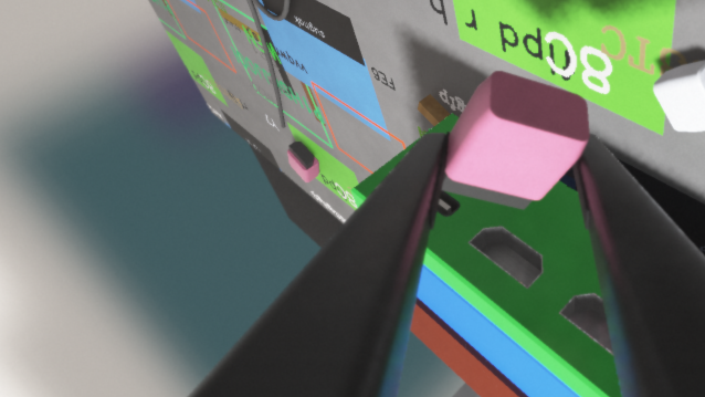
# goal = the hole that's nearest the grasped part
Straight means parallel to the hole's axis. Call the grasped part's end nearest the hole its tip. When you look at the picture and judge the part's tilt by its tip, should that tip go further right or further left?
The tip should go further right.

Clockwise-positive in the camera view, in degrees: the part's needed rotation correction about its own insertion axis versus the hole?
42°

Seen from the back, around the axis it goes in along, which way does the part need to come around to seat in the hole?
Clockwise

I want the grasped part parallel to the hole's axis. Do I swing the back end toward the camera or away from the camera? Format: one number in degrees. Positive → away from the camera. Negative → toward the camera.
11

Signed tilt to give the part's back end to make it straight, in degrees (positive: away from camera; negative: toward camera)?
+11°

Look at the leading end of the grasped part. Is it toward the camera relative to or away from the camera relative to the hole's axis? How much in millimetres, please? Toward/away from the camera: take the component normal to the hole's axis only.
Toward, 5 mm

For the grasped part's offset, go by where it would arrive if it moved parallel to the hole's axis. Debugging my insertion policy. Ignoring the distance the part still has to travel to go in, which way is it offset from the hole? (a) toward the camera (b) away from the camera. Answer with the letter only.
a
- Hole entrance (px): [509, 252]
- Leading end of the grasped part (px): [482, 183]
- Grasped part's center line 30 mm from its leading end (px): [530, 119]
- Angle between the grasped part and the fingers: 63°
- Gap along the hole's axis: 41 mm
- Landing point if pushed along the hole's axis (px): [494, 267]
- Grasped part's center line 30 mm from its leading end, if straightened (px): [471, 100]
